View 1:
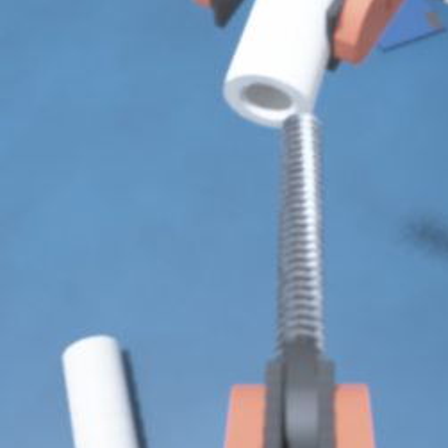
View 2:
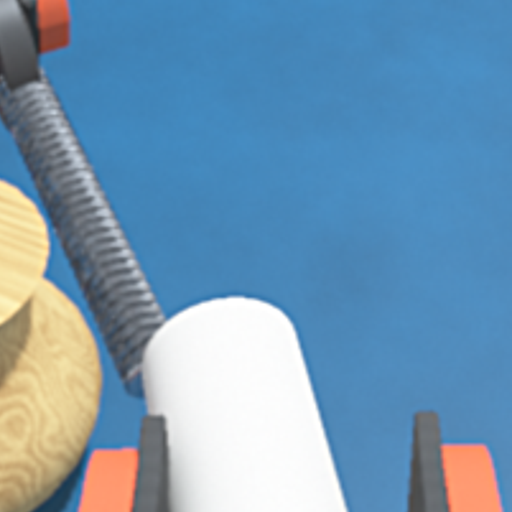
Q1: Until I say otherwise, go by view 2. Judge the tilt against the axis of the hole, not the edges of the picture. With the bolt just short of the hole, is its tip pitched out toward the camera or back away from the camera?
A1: Back away from the camera
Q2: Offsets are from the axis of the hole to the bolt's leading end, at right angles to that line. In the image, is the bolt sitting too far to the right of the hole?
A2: No
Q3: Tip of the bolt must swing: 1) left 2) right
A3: 1
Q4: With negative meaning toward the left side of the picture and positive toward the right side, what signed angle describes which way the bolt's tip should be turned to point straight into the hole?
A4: -13°
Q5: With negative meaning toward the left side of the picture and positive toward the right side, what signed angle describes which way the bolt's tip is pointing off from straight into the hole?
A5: +13°
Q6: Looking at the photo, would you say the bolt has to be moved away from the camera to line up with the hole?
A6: No
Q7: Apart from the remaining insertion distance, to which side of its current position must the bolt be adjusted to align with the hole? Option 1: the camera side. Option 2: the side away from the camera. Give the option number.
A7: 1
